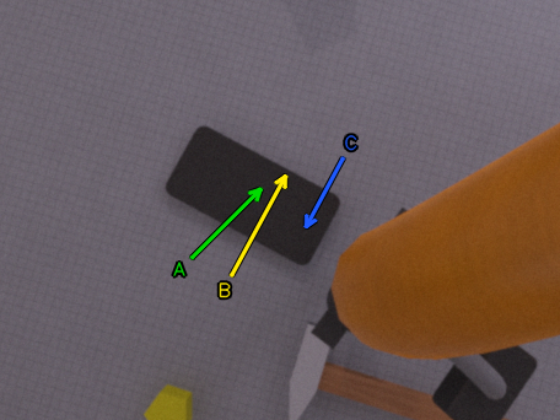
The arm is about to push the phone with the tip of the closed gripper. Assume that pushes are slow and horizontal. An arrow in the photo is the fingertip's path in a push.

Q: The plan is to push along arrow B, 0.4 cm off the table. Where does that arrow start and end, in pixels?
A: From (231, 275) to (285, 176)

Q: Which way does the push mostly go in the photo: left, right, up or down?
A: up

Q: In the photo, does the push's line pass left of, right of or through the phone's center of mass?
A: Right of it

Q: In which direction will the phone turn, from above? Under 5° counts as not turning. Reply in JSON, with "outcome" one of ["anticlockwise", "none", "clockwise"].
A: {"outcome": "anticlockwise"}
